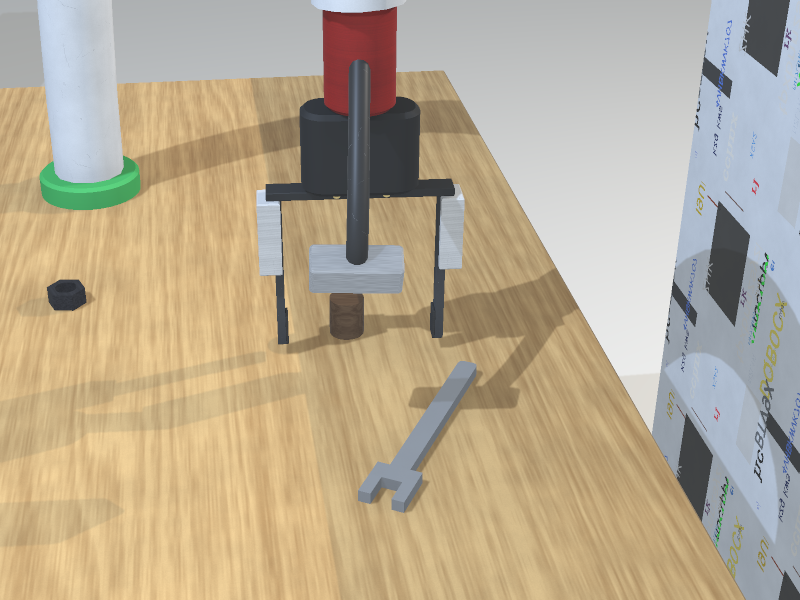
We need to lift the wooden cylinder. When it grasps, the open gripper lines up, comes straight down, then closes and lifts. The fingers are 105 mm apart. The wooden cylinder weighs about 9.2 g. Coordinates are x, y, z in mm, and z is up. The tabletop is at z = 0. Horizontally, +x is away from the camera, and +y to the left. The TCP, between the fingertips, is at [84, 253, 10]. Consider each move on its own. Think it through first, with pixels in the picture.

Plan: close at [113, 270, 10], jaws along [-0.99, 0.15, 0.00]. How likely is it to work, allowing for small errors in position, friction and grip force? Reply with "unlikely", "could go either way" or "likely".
Open fingertips: [323, 353] and [350, 284]
Their height above the table: 10 mm
Way in: clear.
The fingers overlap it by 20 mm from their tips.
Width at the pads: 25 mm
Once gripped, the pads press on it about 5° from head-on.
Weight: about 9.2 g
Center of mass: [346, 314], 8 mm horizontally from the middle of where it's gripped
The pads can hold that.
Answer: likely

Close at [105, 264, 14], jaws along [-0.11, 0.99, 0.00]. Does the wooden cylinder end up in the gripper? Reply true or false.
Open fingertips: [275, 320] and [415, 314]
Their height above the table: 14 mm
Way in: clear.
The fingers overlap it by 15 mm from their tips.
Width at the pads: 25 mm
Once gripped, the pads press on it head-on.
Weight: about 9.2 g
Center of mass: [346, 314], 4 mm horizontally from the middle of where it's gripped
The pads can hold that.
Answer: true
